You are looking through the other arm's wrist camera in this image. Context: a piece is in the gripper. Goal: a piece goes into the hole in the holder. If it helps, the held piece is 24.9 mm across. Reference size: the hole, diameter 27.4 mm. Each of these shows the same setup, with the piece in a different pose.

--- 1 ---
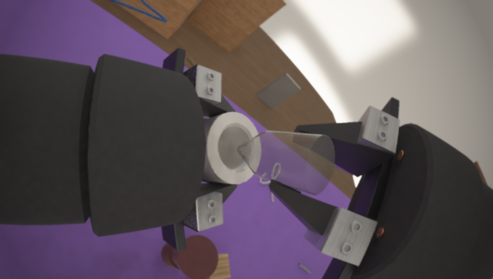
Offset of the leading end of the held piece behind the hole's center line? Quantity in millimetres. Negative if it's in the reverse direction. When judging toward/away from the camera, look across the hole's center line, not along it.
2

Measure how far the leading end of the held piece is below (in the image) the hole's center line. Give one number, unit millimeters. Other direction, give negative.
1

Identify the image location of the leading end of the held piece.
[241, 149]

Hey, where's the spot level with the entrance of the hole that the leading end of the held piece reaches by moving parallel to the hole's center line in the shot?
[239, 149]

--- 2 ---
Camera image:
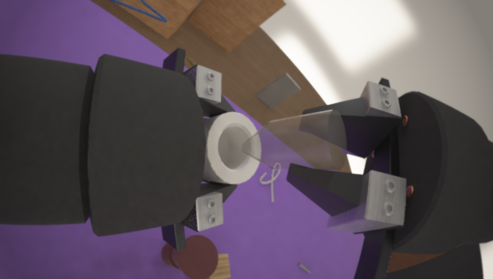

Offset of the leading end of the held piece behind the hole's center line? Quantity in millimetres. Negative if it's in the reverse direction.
0

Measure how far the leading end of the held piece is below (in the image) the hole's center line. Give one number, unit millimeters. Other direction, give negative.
1

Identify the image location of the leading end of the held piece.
[245, 147]

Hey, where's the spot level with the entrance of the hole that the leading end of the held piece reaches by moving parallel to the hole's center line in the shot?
[237, 148]

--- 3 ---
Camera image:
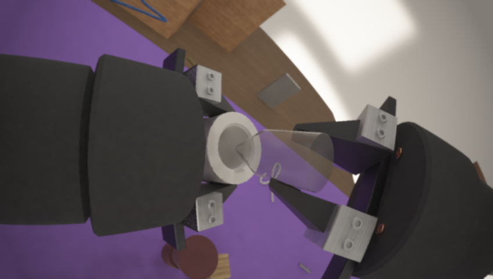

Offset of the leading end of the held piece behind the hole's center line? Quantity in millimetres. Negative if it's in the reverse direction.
1

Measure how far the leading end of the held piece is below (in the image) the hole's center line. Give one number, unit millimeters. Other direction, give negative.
1

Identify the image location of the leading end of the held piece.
[239, 148]

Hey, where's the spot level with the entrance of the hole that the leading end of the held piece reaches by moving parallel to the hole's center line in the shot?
[238, 148]

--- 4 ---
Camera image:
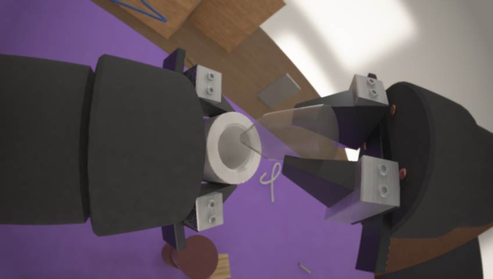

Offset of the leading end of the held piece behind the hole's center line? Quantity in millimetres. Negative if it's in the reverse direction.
3

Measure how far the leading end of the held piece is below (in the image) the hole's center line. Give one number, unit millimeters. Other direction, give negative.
-5

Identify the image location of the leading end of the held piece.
[243, 138]

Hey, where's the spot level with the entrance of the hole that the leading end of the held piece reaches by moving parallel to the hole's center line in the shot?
[240, 138]

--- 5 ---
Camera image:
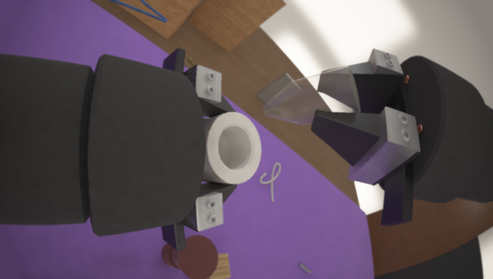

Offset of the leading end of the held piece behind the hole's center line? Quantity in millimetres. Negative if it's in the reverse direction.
16

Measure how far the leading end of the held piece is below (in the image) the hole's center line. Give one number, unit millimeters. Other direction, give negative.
-19

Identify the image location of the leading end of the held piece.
[266, 110]

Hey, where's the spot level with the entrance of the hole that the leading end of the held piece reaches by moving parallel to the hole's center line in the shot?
[250, 114]

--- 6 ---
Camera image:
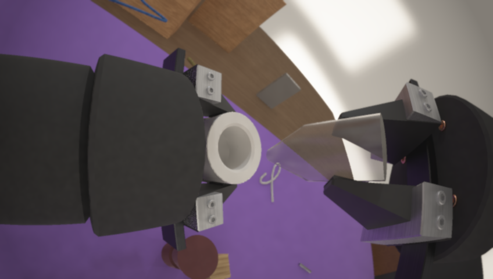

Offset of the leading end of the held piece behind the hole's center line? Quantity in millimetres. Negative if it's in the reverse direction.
-2

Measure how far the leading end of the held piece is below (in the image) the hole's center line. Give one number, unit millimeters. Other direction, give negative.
5

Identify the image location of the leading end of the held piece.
[270, 155]

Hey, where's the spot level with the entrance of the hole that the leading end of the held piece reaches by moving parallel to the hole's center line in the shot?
[236, 156]

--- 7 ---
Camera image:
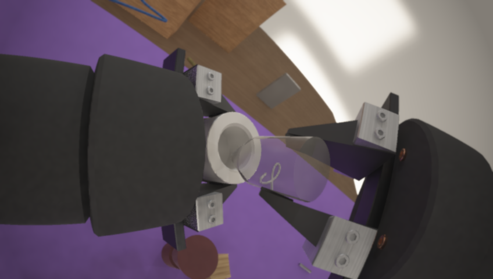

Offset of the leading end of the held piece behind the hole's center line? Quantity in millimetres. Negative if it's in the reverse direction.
-4

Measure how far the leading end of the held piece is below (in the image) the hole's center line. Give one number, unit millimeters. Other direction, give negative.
5

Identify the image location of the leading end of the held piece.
[234, 156]

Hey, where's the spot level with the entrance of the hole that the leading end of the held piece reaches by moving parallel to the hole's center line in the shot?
[233, 157]

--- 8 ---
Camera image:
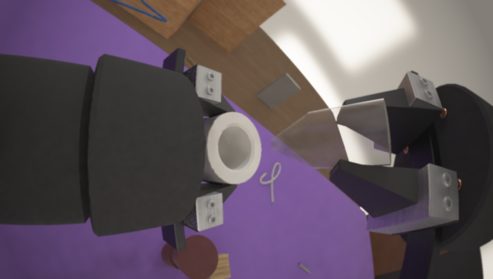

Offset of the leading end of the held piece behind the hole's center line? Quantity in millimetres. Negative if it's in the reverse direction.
0

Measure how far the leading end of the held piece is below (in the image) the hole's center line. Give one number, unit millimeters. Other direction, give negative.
0

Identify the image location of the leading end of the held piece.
[274, 144]

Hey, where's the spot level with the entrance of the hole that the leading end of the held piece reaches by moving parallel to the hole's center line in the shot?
[237, 147]
